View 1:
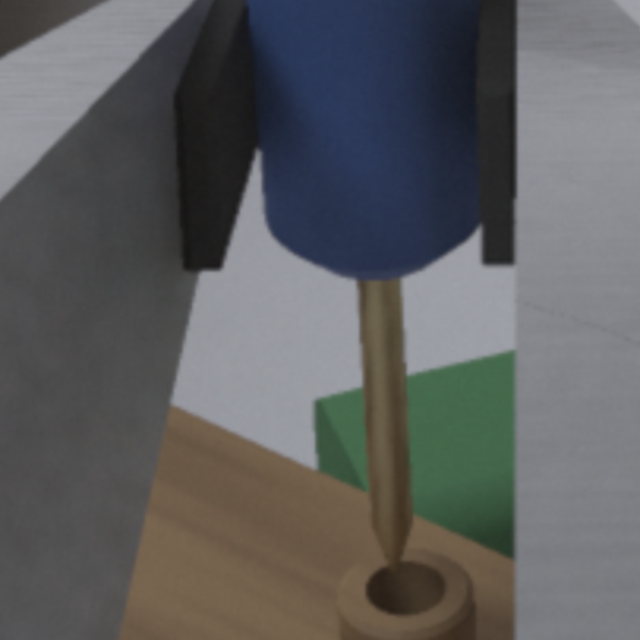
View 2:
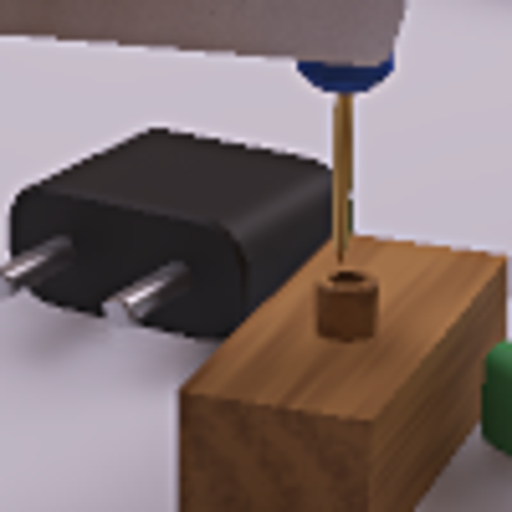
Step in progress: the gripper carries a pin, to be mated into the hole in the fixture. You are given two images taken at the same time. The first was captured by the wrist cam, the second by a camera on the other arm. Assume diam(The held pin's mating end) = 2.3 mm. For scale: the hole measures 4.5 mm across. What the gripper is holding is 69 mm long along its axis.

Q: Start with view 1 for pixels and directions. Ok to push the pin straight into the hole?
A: Yes. It's lined up and straight, so slide it straight in.
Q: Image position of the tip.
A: [394, 570]
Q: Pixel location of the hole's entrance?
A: [405, 588]
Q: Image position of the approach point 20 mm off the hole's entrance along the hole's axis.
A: [390, 295]
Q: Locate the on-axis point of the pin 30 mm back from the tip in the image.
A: [370, 109]
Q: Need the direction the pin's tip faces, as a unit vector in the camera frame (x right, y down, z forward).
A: [0.03, 0.86, 0.51]
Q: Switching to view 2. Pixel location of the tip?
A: [340, 262]
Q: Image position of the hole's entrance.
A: [346, 278]
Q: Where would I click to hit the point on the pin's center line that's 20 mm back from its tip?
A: [344, 102]
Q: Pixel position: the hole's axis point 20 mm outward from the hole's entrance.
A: [350, 118]
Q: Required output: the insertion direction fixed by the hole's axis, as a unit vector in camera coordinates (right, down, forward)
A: [-0.02, 0.91, 0.41]
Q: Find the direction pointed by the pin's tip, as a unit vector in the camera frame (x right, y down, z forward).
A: [-0.02, 0.91, 0.42]
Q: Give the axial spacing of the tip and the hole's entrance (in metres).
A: 0.0019 m
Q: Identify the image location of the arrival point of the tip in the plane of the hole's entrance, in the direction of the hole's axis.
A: [340, 277]
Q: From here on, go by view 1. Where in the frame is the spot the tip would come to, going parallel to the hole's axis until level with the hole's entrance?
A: [395, 596]
